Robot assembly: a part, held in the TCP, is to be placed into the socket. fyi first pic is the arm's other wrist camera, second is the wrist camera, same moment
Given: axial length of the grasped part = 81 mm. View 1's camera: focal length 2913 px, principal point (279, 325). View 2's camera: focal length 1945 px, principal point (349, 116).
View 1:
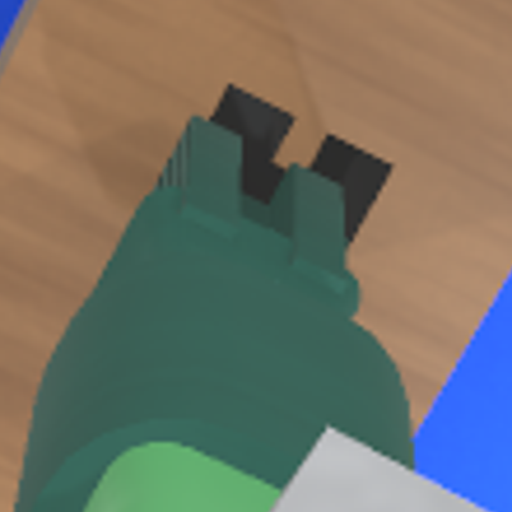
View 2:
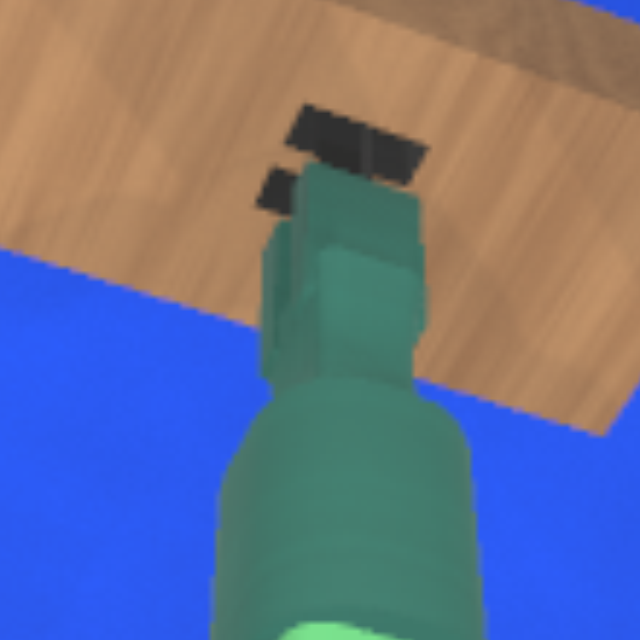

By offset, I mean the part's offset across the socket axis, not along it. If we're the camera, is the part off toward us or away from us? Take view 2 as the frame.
away from us

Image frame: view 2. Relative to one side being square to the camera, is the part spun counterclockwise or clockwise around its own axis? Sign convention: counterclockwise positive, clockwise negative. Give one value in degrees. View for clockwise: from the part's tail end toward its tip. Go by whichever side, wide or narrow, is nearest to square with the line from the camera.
-23

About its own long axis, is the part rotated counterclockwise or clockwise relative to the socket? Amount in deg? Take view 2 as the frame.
0°

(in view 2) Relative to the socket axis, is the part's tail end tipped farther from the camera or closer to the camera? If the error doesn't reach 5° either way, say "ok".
ok

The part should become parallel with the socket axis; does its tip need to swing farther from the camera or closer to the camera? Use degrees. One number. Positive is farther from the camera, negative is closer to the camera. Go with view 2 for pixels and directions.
0

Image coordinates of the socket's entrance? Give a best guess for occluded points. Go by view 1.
(269, 203)

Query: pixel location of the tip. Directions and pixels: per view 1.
(230, 216)

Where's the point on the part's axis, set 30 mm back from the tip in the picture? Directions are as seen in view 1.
(221, 422)

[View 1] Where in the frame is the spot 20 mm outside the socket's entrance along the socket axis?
(268, 328)

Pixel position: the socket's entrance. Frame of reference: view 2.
(340, 176)

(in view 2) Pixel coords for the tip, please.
(340, 220)

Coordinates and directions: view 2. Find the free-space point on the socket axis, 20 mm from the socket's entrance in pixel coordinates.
(342, 334)

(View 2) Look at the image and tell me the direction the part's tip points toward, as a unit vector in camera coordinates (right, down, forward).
[-0.01, -0.55, 0.83]

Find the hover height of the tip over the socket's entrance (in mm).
3.0 mm

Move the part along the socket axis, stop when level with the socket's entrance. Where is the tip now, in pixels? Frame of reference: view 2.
(340, 198)

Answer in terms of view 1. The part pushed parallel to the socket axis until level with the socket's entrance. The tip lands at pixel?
(230, 200)
